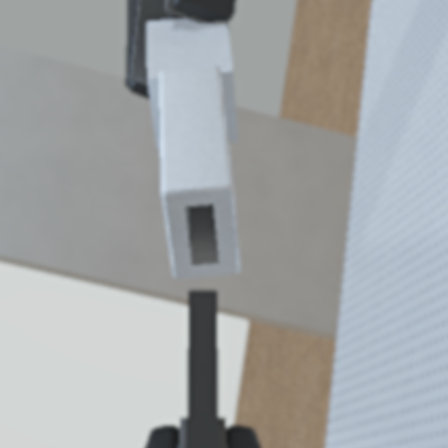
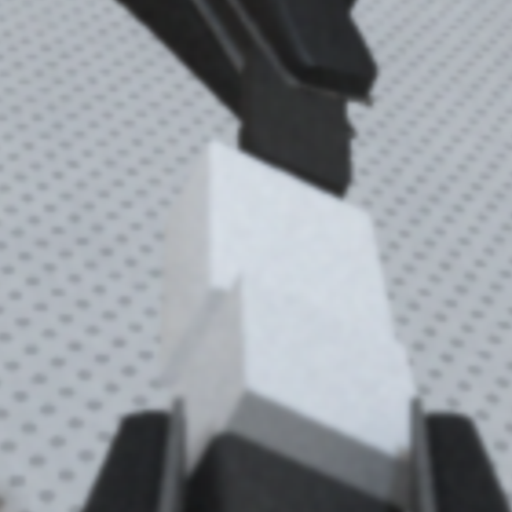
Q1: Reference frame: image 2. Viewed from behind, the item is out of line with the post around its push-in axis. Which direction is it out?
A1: Clockwise
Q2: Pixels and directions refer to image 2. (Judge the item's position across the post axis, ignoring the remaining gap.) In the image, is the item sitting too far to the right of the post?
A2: No
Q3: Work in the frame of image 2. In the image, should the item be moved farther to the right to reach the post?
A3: Yes
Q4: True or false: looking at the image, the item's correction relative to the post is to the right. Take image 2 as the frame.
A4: True
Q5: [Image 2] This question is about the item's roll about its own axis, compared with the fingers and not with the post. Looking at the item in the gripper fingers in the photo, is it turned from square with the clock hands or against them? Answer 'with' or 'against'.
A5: with
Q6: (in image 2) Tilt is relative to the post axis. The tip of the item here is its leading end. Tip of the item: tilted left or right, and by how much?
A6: Left by 3°
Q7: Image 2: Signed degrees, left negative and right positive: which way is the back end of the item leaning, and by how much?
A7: +3°
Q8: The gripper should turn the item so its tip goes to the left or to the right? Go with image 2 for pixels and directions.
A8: So the tip goes to the right.
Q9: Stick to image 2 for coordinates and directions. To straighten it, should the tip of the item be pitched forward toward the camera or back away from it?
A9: The tip should be pitched forward toward the camera.
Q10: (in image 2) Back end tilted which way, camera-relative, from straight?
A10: Toward the camera.
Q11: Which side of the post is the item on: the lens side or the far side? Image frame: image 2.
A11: the lens side
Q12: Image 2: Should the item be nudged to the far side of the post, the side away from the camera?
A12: Yes
